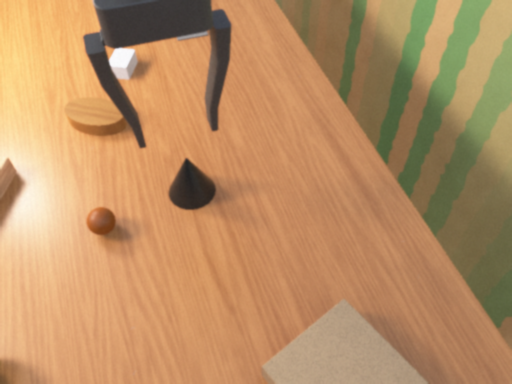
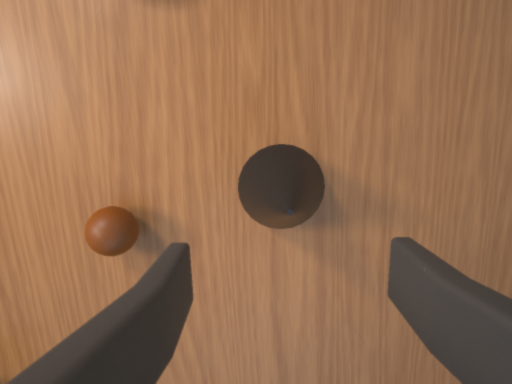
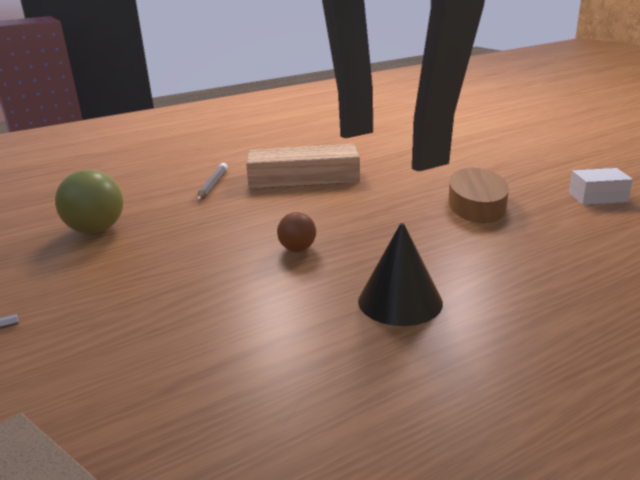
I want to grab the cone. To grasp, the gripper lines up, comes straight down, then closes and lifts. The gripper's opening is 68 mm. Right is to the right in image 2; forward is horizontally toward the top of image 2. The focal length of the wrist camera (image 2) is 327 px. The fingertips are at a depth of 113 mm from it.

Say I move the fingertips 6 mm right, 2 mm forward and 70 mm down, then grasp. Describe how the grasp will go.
It's held firmly, and lifts cleanly.

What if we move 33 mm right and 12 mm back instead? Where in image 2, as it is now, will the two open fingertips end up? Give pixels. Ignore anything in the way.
(286, 305) and (479, 301)

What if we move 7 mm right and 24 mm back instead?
(214, 333) and (403, 329)

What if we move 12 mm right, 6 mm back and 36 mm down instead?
(233, 249) and (382, 245)

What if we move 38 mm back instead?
(196, 368) and (379, 364)
